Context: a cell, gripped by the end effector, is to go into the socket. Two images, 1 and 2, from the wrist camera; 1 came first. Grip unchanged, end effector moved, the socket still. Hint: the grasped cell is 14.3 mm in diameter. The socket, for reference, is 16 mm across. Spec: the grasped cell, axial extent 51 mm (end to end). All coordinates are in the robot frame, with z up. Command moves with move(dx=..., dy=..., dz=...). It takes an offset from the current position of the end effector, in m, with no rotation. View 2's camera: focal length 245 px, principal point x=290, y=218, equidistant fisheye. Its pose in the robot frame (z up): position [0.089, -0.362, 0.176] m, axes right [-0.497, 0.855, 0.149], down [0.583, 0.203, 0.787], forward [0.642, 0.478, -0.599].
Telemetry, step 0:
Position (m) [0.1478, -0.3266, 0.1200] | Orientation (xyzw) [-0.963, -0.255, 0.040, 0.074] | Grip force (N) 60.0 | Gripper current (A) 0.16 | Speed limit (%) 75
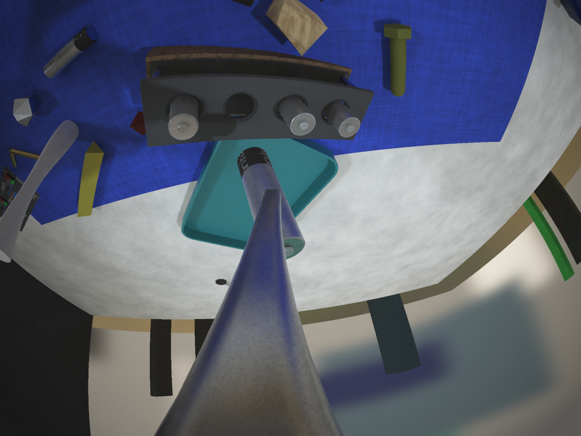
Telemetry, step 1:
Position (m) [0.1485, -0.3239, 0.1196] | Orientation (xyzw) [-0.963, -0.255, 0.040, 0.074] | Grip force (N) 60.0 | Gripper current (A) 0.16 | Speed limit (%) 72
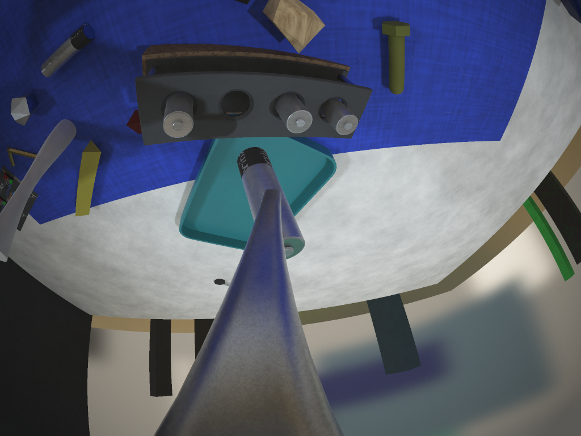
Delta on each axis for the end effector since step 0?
[0.0007, 0.0027, -0.0004]

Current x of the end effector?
0.1485 m
